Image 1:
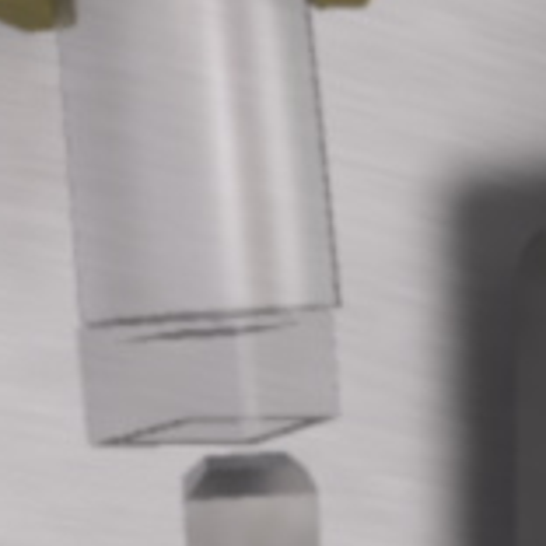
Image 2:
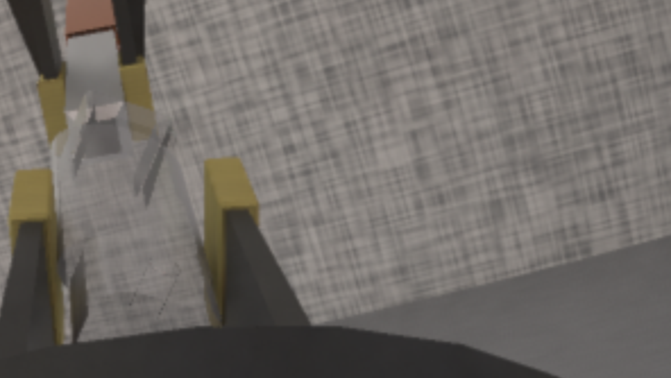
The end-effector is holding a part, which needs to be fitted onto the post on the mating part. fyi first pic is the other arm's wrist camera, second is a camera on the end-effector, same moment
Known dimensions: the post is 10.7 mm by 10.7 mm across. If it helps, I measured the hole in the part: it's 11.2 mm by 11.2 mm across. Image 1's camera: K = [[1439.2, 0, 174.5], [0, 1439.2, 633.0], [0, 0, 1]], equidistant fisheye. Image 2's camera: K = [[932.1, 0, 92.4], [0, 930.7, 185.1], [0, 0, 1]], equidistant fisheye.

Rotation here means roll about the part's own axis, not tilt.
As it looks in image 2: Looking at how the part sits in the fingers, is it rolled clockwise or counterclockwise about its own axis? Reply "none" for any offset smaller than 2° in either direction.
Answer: clockwise
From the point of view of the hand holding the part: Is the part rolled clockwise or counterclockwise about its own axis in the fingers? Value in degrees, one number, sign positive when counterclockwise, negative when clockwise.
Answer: -23.4
